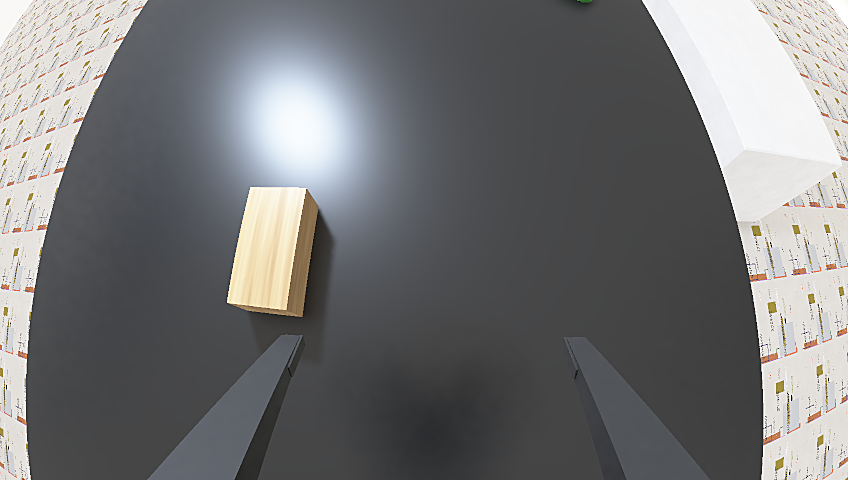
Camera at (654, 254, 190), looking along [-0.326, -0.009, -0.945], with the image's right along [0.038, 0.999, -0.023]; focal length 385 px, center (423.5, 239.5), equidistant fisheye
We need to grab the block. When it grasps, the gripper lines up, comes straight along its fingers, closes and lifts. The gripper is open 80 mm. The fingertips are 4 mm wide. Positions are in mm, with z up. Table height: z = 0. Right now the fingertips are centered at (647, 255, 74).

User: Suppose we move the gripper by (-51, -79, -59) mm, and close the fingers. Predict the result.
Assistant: It's held firmly, and lifts cleanly.
